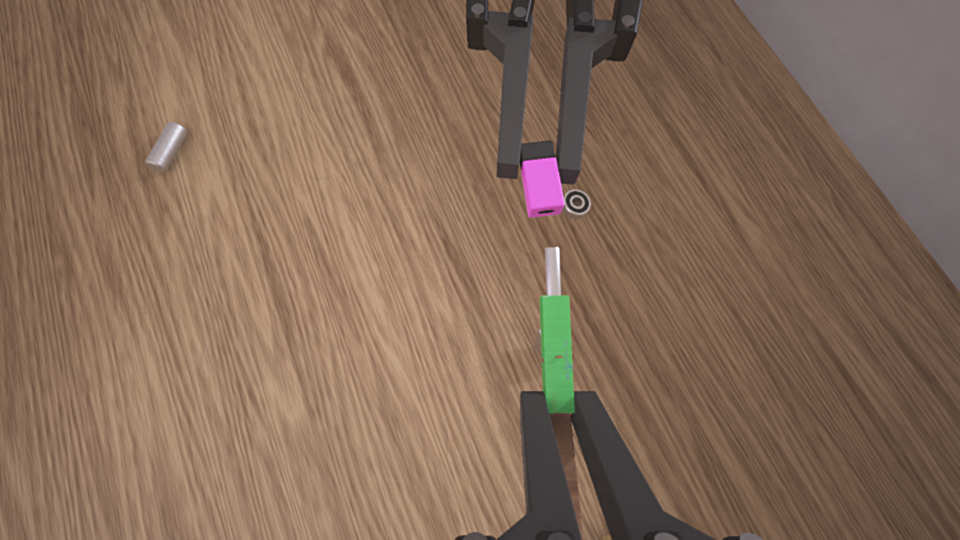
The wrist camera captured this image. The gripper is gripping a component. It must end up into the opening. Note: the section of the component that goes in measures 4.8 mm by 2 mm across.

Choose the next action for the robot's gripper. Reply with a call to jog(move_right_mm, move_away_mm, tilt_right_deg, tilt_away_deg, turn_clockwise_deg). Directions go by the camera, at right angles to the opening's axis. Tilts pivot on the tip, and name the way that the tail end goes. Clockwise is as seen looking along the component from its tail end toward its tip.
jog(0.2, -3.0, 7, -4, -4)
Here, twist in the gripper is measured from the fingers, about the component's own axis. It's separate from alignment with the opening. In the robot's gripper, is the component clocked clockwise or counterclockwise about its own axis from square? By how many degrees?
Can't tell exactly from this view: somewhere between 15° clockwise and 17° counterclockwise. A closer look or another angle would help.
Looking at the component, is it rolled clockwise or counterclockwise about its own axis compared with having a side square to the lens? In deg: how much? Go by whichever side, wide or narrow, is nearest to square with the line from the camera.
Can't tell exactly from this view: somewhere between 41° clockwise and 9° clockwise. I'd look again from closer, or from another side.
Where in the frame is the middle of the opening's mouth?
x=546, y=211
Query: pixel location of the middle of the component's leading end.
x=551, y=248
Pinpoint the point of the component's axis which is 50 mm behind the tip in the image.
x=558, y=407
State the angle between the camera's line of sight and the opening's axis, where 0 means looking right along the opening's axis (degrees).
69°
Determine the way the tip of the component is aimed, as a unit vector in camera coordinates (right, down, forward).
[-0.01, -0.99, 0.17]
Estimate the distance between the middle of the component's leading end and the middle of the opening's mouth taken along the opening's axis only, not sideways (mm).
11.7 mm
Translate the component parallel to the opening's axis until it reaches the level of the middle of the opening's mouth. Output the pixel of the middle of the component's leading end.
x=546, y=215
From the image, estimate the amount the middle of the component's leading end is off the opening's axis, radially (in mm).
3.0 mm
